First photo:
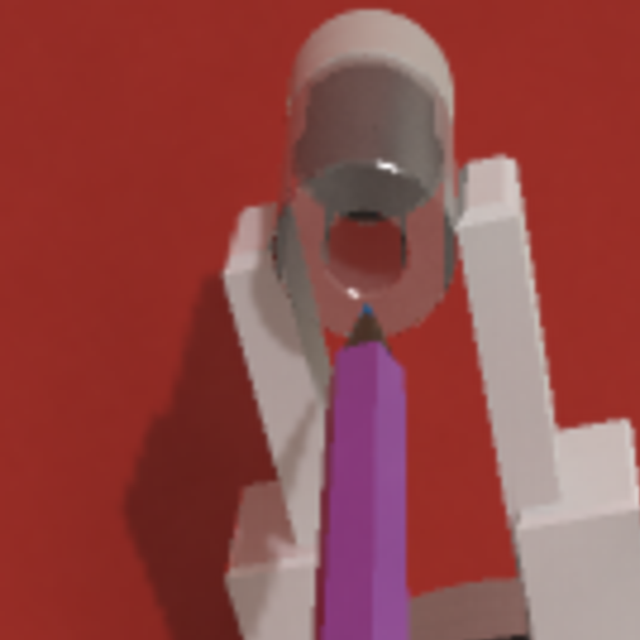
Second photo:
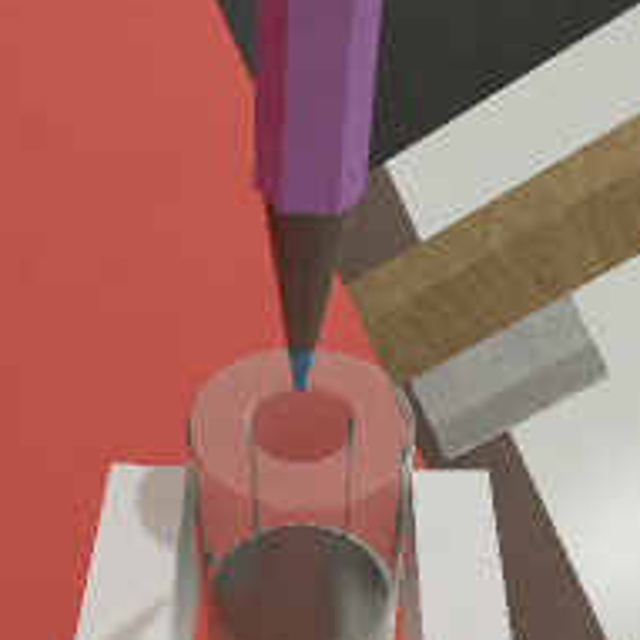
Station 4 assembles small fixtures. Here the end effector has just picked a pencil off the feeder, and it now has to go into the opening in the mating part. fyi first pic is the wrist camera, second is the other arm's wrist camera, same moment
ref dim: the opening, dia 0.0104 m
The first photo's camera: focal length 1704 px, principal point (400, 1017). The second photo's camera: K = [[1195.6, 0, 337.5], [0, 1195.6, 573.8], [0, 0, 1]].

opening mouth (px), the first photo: (364, 254)
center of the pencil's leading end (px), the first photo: (367, 307)
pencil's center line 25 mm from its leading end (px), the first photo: (365, 398)
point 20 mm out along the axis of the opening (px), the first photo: (360, 344)
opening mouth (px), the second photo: (300, 421)
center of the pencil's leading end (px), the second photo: (298, 388)
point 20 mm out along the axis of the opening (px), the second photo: (300, 257)
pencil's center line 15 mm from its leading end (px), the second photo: (306, 244)
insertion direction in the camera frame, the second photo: [-0.02, 0.61, 0.79]
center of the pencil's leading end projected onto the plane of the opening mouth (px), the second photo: (298, 442)
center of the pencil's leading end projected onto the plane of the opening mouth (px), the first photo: (368, 276)
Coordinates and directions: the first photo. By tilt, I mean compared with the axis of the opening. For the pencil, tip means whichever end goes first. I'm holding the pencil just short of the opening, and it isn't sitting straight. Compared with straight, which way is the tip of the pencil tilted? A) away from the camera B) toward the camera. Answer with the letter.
A
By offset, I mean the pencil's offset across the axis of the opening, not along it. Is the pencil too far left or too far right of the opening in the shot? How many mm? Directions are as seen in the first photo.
Right, 0.7 mm
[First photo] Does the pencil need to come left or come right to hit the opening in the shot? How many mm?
Left, 0.7 mm
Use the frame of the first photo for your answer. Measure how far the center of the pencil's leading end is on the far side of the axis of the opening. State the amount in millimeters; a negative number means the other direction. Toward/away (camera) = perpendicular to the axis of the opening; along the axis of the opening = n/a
+2.8
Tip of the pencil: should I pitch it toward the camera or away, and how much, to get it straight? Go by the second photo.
Away, 8°
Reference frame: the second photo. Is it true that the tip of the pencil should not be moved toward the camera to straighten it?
Yes
